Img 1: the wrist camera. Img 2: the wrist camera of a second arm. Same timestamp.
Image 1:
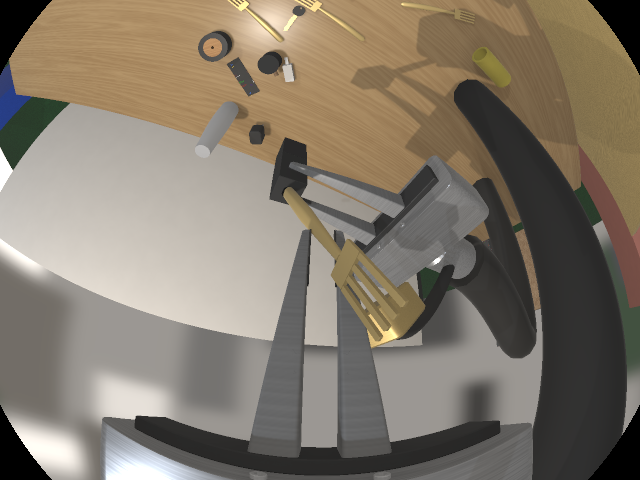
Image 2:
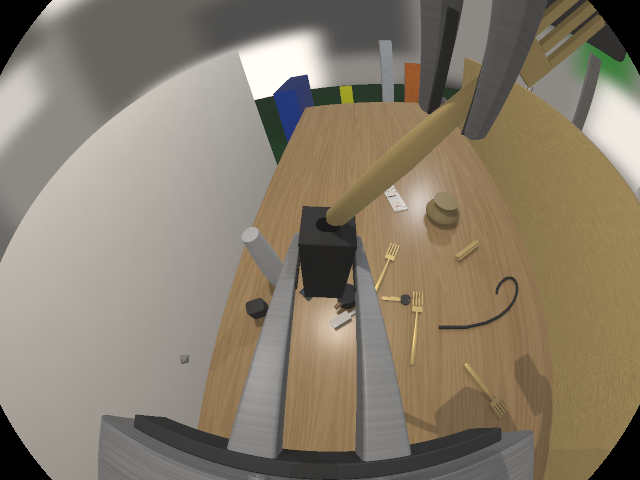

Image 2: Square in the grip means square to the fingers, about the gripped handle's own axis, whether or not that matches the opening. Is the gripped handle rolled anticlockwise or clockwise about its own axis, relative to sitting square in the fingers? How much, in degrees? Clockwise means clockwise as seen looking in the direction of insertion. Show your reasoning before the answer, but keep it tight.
Across its leading end, its midline runs from (326, 219) to (337, 222)
Square in the fingers, that would run from (326, 221) to (337, 220)
So it's rolled about 20° clockwise
Answer: 20° clockwise
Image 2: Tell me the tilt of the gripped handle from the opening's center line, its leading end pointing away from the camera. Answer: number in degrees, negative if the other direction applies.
+8
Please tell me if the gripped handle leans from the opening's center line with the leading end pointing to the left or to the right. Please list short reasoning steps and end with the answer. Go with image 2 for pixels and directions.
Leading end at (332, 221)
50 mm back along its center line: (411, 149)
If it were straight, that would be at (341, 114)
The difference has a component of 72.8 px to the right
At about 3.35 px/mm, that's 72.8 / 3.35 = 21.7 mm
Its back end leans asin(21.7 / 50) = 26° that way, so its leading end points to the left
Answer: left
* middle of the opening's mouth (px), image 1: (287, 192)
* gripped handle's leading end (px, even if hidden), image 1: (287, 191)
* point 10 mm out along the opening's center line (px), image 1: (287, 200)
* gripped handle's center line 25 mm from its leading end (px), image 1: (296, 203)
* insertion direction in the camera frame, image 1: [-0.06, -0.79, 0.61]
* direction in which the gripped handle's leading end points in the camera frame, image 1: [-0.37, -0.49, 0.79]
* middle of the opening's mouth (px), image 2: (328, 224)
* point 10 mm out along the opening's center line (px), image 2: (329, 209)
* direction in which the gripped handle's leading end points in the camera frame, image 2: [-0.43, 0.37, 0.82]
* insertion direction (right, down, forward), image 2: [-0.02, 0.57, 0.82]
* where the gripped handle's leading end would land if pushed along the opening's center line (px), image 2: (331, 223)
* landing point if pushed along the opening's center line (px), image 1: (287, 190)
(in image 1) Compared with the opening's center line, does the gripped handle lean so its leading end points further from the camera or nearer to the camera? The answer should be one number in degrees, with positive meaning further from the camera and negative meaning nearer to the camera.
+22
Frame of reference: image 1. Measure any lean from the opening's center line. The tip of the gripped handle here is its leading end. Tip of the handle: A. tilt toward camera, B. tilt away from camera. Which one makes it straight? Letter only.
A
